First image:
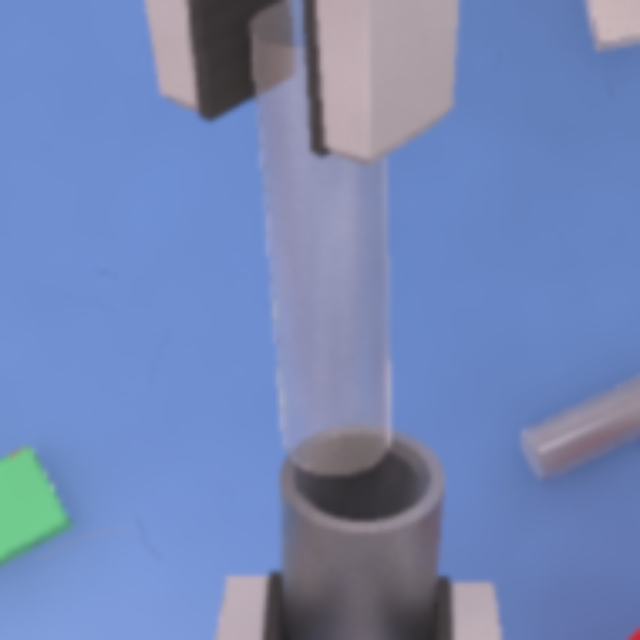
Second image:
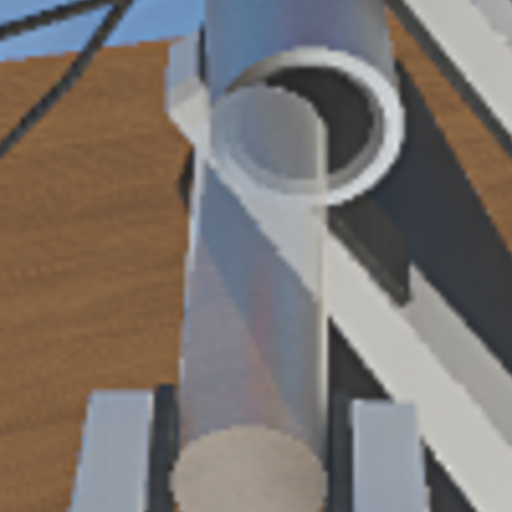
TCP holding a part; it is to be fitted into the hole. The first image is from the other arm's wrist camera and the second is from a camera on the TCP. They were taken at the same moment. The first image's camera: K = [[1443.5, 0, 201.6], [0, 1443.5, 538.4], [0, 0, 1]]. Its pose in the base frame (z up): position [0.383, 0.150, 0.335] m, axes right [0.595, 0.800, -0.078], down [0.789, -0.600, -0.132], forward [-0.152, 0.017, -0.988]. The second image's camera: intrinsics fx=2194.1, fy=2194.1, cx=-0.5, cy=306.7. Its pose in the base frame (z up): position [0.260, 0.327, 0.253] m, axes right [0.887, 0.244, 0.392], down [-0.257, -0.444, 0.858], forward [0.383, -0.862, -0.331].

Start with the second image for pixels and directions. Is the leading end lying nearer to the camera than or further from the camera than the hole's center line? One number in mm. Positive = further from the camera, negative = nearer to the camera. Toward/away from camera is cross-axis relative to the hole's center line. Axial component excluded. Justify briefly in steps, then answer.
The second image: leading end at [261, 133], hole at [305, 130]
The first image: leading end at [337, 445], hole at [362, 476]
Let g be the gap along the axis, d the offset away from the second image's camera, and s the offset to the right in the second image
s ≈ -4.0 mm
In the second image it looks -0.2 mm out along the axis: 0.56 g + 0.83 d + 0.01 s = -0.2
In the first image it looks 3.2 mm out along the axis: 0.76 g - 0.55 d - 0.34 s = 3.2
Solving: g = 1.5 mm, d = -1.2 mm
Answer: -1.2
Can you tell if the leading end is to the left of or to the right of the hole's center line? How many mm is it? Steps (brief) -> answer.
Leading end at [261, 133], hole at [305, 130]
Gap along the axis ≈ 1.6 mm
Pushed straight in, it lands at [260, 124]
Its miss has a component of 44.4 px to the left
Scale that way ≈ 11.21 px/mm
Offset = 44.4 / 11.21 = 4.0 mm
Answer: 4.0 mm left
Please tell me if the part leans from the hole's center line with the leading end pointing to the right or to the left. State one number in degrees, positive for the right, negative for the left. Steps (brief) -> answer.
Leading end at [261, 133]
30 mm back along its center line: [254, 348]
If it were straight, that would be at [276, 347]
The difference has a component of 22.2 px to the left
At about 12.78 px/mm, that's 22.2 / 12.78 = 1.7 mm
Its rear end leans asin(1.7 / 30) = 3° that way, so its leading end points to the right
Answer: 3
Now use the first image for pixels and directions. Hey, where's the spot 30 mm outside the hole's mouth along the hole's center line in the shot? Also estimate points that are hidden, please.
[368, 226]
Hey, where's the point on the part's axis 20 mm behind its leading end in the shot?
[329, 282]
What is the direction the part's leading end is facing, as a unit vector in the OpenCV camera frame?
[0.10, 0.76, 0.65]
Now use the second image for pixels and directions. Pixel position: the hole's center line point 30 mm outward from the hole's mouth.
[326, 342]
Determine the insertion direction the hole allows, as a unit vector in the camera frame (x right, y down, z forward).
[0.05, -0.62, 0.78]
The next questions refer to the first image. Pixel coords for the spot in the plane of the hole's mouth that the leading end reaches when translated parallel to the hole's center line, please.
[336, 456]
